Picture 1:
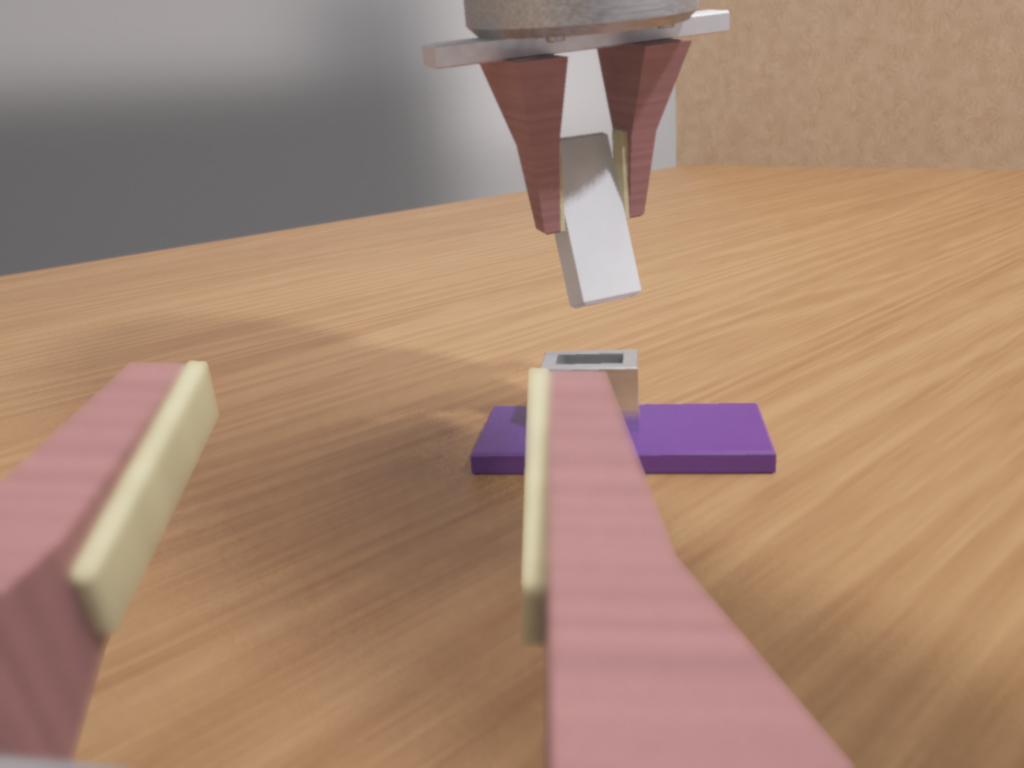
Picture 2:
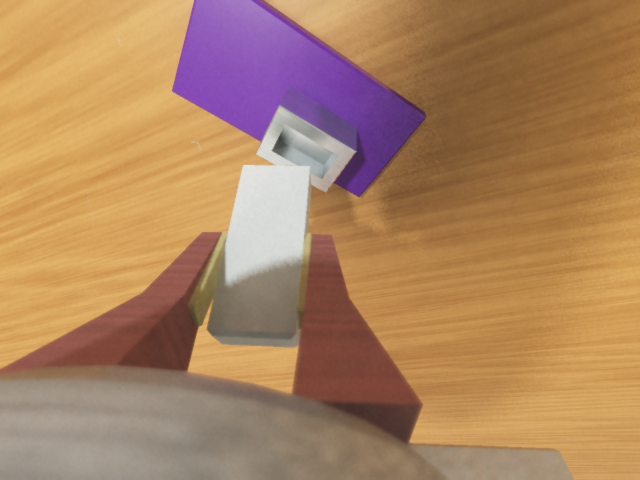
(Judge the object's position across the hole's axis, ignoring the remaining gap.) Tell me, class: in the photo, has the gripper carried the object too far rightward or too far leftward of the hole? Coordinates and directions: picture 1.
It has carried it too far rightward.
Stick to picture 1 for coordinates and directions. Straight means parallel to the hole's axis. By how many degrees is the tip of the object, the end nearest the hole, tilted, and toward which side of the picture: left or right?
10° to the right
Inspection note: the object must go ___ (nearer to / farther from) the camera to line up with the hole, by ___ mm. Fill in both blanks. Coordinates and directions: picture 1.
Nearer to, 1.2 mm
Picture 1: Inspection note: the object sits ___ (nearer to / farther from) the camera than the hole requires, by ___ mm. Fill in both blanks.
Farther from, 1.2 mm
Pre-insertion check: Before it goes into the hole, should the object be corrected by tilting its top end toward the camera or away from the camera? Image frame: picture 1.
Its top end should be tilted 14° toward the camera.
